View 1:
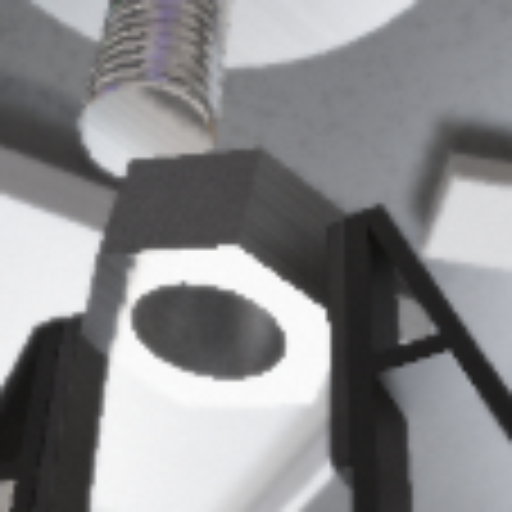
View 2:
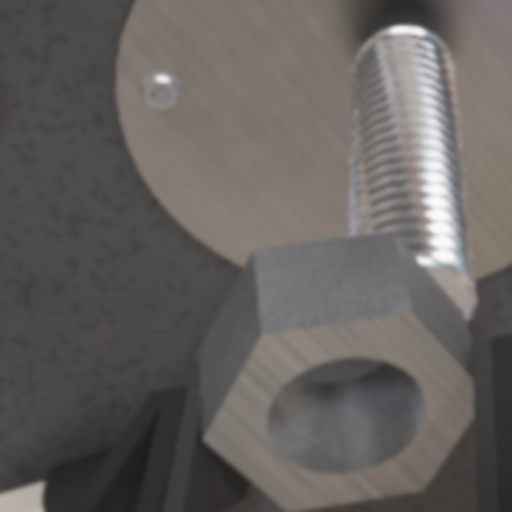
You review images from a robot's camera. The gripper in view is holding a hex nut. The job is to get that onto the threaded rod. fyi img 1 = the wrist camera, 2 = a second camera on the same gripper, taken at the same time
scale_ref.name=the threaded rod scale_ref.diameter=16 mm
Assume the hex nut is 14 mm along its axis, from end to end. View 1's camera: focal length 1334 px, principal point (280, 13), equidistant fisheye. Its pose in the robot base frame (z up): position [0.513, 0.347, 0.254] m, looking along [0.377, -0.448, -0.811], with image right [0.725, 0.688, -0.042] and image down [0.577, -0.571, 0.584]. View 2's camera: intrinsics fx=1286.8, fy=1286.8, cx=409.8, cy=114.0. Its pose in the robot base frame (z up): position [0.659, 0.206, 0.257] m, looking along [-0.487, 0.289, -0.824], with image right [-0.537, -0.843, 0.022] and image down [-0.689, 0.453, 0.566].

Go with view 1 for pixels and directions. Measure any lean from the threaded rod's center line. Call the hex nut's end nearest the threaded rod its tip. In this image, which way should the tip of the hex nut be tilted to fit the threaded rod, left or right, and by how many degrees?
Left, 7 degrees

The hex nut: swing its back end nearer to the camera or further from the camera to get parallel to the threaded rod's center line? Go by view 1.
nearer

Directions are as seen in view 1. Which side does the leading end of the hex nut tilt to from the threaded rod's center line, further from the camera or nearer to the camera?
nearer

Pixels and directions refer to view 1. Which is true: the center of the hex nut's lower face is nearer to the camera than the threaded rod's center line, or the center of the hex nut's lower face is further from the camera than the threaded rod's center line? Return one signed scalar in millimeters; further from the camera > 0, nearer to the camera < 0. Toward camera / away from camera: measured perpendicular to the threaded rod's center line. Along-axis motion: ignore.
3

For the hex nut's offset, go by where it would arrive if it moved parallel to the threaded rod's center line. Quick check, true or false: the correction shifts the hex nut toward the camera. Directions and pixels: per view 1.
True

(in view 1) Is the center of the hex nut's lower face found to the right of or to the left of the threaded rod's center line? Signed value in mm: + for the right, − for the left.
11
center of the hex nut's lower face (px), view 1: (233, 235)
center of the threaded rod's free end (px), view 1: (146, 136)
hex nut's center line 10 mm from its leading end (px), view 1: (214, 306)
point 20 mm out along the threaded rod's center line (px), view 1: (123, 264)
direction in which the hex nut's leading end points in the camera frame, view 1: [0.17, -0.63, 0.76]
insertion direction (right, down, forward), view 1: [0.04, -0.58, 0.81]
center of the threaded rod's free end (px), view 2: (411, 307)
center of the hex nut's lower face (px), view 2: (332, 328)
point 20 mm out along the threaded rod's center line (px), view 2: (415, 434)
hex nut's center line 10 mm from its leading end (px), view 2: (343, 392)
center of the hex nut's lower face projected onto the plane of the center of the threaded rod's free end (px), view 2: (335, 265)
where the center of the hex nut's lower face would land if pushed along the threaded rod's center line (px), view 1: (240, 169)
